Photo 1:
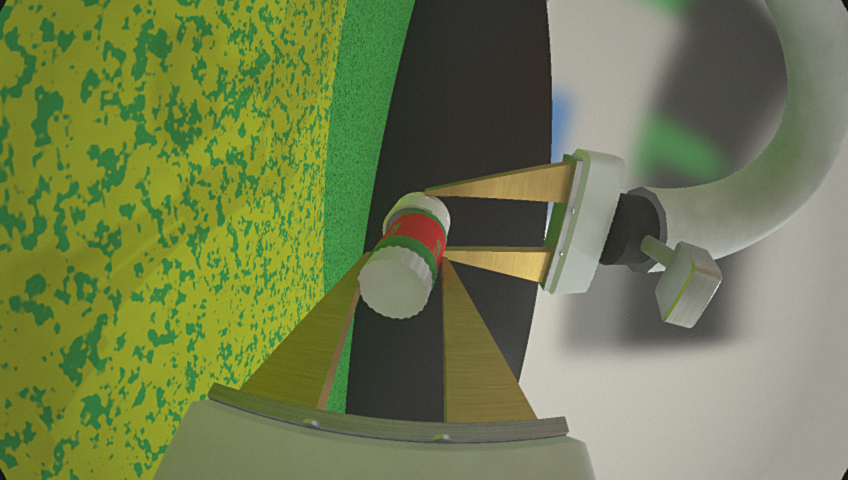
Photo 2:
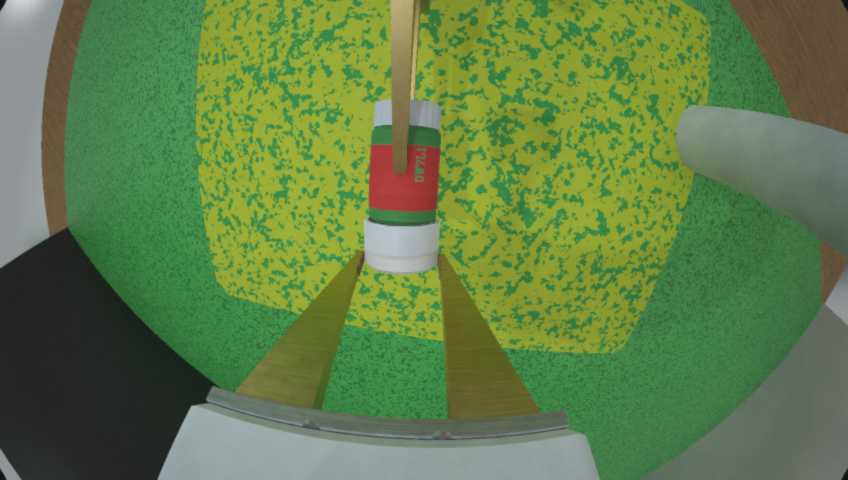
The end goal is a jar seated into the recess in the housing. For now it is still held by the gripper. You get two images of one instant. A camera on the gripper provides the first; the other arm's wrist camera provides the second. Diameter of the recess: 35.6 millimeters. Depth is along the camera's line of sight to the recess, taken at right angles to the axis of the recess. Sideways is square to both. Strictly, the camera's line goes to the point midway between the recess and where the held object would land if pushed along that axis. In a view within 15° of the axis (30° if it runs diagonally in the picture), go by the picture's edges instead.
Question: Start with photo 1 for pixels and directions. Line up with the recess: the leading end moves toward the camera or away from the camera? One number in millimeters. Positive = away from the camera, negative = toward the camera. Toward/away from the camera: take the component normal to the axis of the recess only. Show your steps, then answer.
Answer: Photo 1: leading end at (419, 235), recess at (413, 234)
Photo 2: leading end at (402, 219), recess at (402, 218)
Let g be the gap along the axis, d the offset away from photo 1's camera, and s the offset to the right in photo 1
s ≈ 3.5 mm
In photo 1 it looks -1.2 mm out along the axis: 0.5 g + 0.87 d - 0.02 s = -1.2
In photo 2 it looks -0.2 mm out along the axis: 0.98 g + 0.08 d - 0.17 s = -0.2
Solving: g = 0.5 mm, d = -1.6 mm
So: 1.6
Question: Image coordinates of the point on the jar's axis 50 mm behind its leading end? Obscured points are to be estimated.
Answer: (396, 281)
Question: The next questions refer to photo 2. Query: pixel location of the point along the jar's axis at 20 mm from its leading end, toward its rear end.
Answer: (403, 179)
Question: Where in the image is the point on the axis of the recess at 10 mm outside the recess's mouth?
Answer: (402, 199)
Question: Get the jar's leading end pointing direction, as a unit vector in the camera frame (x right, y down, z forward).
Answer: [-0.06, 0.97, 0.24]
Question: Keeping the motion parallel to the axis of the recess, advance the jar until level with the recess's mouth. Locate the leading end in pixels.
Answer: (402, 220)
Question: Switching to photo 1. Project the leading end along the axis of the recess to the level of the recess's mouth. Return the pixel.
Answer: (419, 235)
